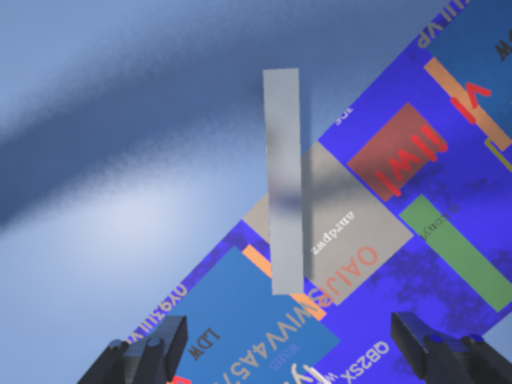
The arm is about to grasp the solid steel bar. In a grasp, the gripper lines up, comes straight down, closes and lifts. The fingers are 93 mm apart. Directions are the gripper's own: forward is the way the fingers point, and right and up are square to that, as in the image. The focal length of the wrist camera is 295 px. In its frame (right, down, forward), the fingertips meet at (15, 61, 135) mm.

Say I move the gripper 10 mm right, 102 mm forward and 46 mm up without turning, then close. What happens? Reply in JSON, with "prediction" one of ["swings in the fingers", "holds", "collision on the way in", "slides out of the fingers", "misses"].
{"prediction": "misses"}

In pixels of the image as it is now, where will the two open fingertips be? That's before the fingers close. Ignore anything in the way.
(228, 191) and (348, 188)

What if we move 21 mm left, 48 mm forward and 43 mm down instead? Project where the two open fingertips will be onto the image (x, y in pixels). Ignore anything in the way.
(178, 342) and (322, 340)

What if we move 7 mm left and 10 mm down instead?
(175, 346) and (374, 343)

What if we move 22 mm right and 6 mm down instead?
(236, 338) and (439, 335)

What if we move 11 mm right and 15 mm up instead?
(209, 297) and (417, 293)

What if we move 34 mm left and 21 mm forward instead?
(134, 303) and (308, 300)

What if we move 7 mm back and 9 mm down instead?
(185, 355) and (396, 352)

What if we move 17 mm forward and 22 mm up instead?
(192, 267) and (377, 263)
